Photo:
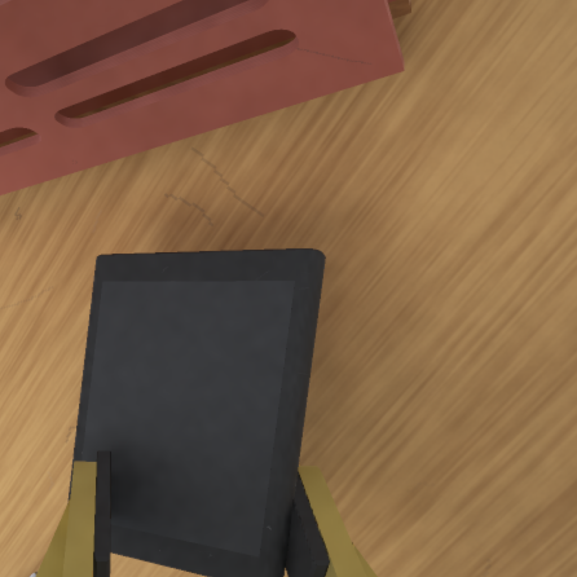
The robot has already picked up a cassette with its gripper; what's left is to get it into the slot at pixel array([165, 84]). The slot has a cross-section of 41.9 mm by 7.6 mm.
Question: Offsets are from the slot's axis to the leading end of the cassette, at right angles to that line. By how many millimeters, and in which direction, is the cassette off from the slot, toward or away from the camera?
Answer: 5.7 mm away from the camera
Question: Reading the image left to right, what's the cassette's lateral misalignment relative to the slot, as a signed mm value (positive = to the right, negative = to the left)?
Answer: +4.6 mm
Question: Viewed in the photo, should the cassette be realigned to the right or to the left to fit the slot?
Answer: Left
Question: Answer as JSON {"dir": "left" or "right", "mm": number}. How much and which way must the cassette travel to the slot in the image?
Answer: {"dir": "left", "mm": 4.6}
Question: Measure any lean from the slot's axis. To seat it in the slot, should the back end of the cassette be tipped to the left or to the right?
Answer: right
